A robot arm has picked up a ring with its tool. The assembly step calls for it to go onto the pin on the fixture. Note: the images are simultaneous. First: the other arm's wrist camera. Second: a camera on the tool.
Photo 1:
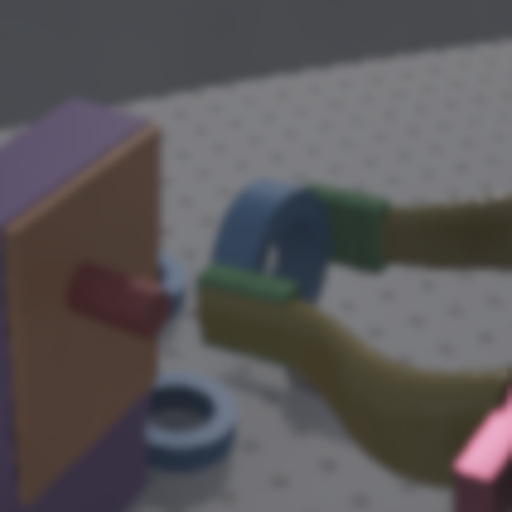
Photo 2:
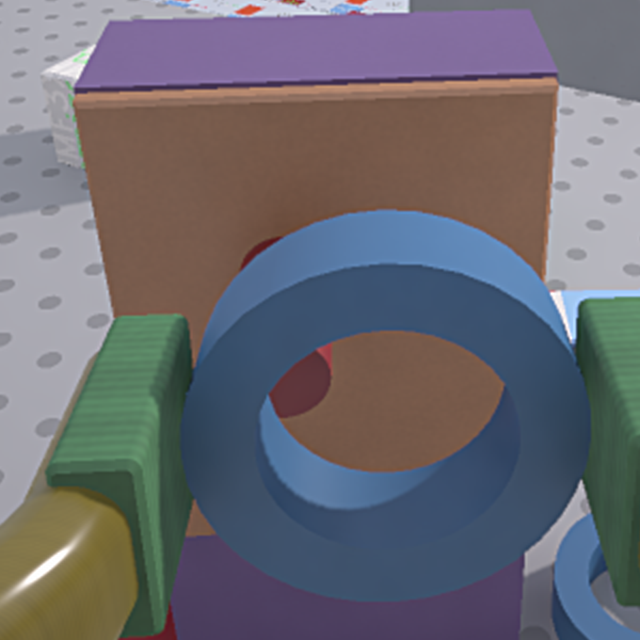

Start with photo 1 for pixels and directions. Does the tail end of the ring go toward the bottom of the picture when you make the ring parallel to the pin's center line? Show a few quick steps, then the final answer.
Leading end at (249, 259)
10 mm back along its center line: (296, 270)
If it were straight, that would be at (297, 276)
The difference has a component of 4.8 px toward the top of the picture
At about 5.31 px/mm, that's 4.8 / 5.31 = 0.9 mm
Its tail end leans asin(0.9 / 10) = 5° that way, so its leading end points toward the bottom of the picture
Answer: yes
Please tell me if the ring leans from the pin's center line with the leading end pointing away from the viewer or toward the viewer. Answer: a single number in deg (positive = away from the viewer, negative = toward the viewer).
6
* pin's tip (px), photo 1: (157, 314)
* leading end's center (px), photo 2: (386, 375)
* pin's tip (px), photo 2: (278, 379)
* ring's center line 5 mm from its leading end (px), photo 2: (388, 411)
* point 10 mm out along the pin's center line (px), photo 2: (272, 453)
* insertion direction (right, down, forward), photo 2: [-0.09, -0.48, 0.87]
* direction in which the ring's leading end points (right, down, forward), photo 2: [-0.07, -0.36, 0.93]
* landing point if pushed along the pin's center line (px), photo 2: (381, 279)
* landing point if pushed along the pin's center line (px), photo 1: (187, 238)
